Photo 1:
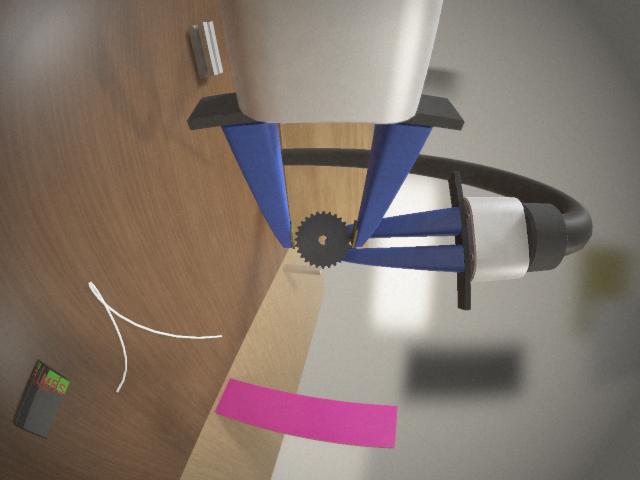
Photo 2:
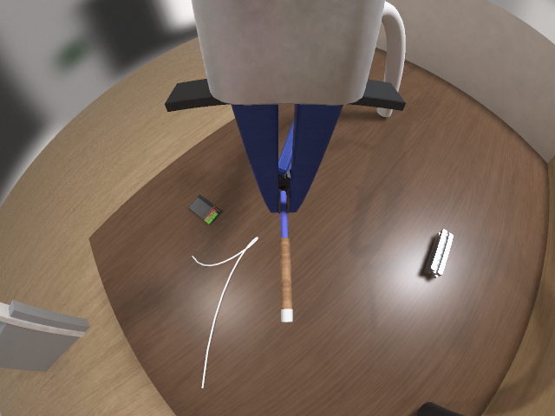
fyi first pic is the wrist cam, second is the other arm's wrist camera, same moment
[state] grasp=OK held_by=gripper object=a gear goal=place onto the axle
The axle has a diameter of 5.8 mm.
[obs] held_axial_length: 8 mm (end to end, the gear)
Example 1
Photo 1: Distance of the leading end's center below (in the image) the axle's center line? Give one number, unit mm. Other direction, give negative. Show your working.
Leading end at (322, 240), axle at (327, 241)
Gap along the axis ≈ 7.6 mm
Pushed straight on, it lands at (324, 241)
Its miss has a component of 0.1 px up in the image
Scale that way ≈ 1.19 px/mm
Offset = 0.1 / 1.19 = 0.1 mm
=> -0.1
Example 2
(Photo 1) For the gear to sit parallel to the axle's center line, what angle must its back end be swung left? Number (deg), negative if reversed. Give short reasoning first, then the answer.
Leading end at (322, 240)
10 mm back along its center line: (323, 239)
If it were straight, that would be at (320, 238)
The difference has a component of 2.5 px right
At about 1.29 px/mm, that's 2.5 / 1.29 = 1.9 mm
Its back end leans asin(1.9 / 10) = 11° that way, so its leading end points left
=> 11
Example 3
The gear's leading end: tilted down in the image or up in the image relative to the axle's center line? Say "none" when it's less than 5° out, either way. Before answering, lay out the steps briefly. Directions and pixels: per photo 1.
Leading end at (322, 240)
10 mm back along its center line: (323, 239)
If it were straight, that would be at (320, 238)
The difference has a component of 1.7 px down in the image
At about 1.29 px/mm, that's 1.7 / 1.29 = 1.3 mm
Its back end leans asin(1.3 / 10) = 7° that way, so its leading end points up in the image
=> Up
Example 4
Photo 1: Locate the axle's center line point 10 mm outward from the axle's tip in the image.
(325, 239)
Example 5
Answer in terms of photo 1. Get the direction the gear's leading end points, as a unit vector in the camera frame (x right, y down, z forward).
[0.00, 0.02, 1.00]
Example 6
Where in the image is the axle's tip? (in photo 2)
(282, 192)
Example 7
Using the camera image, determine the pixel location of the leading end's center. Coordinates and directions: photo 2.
(282, 187)
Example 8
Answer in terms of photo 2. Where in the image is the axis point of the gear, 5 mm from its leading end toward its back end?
(281, 182)
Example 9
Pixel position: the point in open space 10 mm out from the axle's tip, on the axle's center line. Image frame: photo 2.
(282, 183)
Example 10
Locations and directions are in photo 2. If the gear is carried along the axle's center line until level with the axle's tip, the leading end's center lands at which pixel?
(282, 194)
